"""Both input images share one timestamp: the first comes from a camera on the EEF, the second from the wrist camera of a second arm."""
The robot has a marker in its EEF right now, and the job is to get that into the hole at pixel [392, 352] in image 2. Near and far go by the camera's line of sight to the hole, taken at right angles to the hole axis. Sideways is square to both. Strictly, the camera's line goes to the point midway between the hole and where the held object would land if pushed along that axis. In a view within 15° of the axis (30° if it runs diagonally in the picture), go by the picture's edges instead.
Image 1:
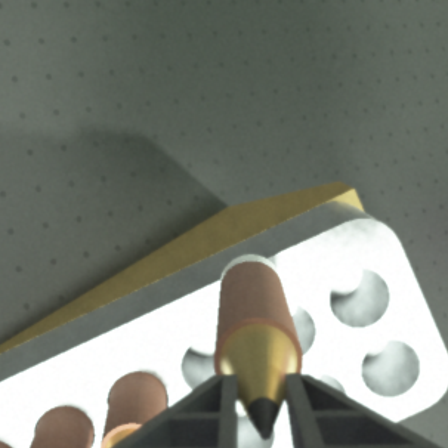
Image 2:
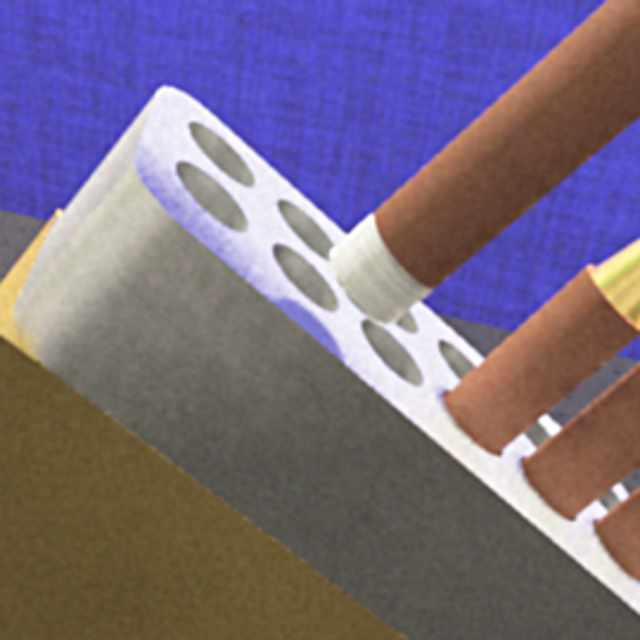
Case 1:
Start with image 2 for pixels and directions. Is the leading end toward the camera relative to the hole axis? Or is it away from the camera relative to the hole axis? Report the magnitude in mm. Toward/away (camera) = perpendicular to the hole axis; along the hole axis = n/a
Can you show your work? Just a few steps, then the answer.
Image 2: leading end at (359, 290), hole at (392, 352)
Image 1: leading end at (250, 284), hole at (211, 366)
Let g be the gap along the axis, d the offset away from image 2's camera, and s the offset downward in image 2
s ≈ -13.1 mm
In image 2 it looks 3.1 mm out along the axis: 0.95 g + 0.3 d + 0.01 s = 3.1
In image 1 it looks -20.8 mm out along the axis: 0.32 g + 0.94 d - 0.04 s = -20.8
Solving: g = 11.8 mm, d = -26.7 mm
Answer: toward, 26.7 mm

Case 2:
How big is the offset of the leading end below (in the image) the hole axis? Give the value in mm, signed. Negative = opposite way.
-13.1
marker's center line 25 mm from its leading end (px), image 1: (252, 303)
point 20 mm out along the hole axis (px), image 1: (215, 390)
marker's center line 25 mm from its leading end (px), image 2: (466, 197)
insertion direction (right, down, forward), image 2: [-0.65, 0.56, 0.51]
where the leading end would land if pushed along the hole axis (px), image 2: (315, 334)
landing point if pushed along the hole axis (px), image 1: (246, 275)
